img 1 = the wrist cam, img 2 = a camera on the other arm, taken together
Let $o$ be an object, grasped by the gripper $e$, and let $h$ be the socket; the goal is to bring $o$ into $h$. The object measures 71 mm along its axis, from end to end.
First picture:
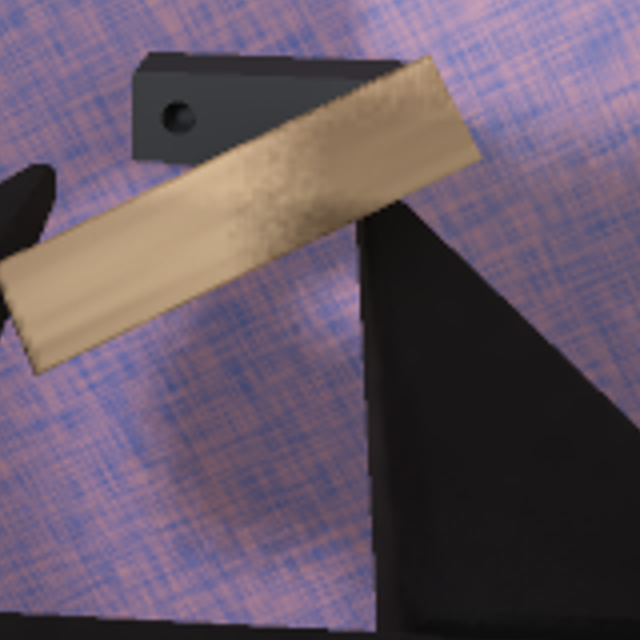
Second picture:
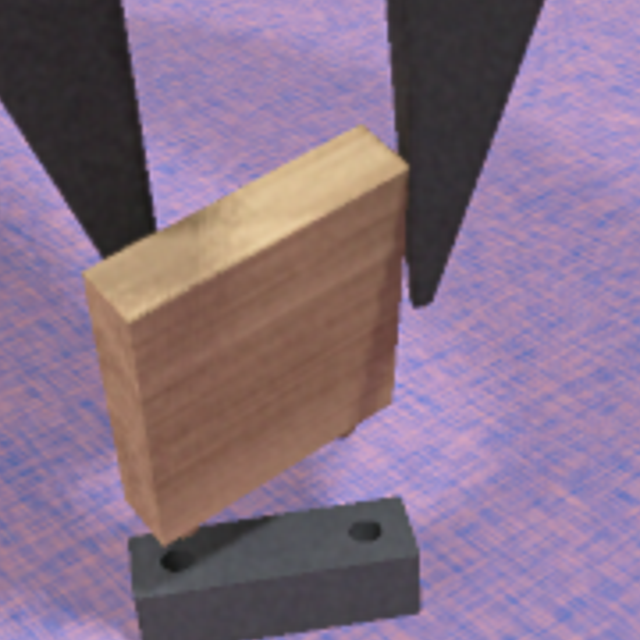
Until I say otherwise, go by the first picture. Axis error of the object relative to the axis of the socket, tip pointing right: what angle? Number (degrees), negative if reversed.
3
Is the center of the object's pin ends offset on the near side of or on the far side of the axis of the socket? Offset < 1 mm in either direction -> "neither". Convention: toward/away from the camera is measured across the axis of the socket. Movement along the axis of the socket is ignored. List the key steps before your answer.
The first picture: tip at (270, 170), socket at (274, 122)
The second picture: tip at (263, 475), socket at (271, 545)
Let g be the gap along the axis, d the offset away from the first picture's camera, and s the offset to the right in the first picture
s ≈ 0.4 mm
In the first picture it looks 8.9 mm out along the axis: 0.31 g + 0.95 d = 8.9
In the second picture it looks 13.8 mm out along the axis: 0.75 g + 0.66 d + 0.03 s = 13.8
Solving: g = 14.2 mm, d = 4.7 mm
Final answer: far side
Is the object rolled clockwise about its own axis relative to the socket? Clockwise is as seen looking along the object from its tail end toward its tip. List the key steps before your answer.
Across its tip, its midline runs from (262, 155) to (277, 186)
Matched to the socket, that would run from (270, 153) to (269, 187)
So it's rolled about 28° counterclockwise
Final answer: no
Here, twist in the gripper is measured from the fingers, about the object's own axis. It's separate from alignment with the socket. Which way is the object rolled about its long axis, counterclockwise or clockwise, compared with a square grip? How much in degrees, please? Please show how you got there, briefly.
Across its tip, its midline runs from (262, 155) to (277, 186)
Square in the fingers, that would run from (270, 153) to (269, 187)
So it's rolled about 28° counterclockwise
Final answer: 28° counterclockwise
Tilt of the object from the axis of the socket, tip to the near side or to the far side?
far side
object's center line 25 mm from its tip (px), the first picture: (261, 181)
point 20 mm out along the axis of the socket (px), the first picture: (269, 157)
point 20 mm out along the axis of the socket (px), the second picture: (263, 467)
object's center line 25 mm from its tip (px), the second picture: (259, 397)
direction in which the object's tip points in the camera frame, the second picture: [-0.01, 0.57, 0.82]
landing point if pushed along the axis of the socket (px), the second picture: (269, 530)
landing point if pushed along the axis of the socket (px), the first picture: (273, 144)
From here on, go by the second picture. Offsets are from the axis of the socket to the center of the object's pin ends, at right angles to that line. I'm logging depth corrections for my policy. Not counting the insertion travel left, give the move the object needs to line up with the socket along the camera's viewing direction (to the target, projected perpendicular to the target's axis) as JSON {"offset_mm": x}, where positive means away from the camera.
{"offset_mm": -4.7}
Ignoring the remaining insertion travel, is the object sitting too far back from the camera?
Yes.
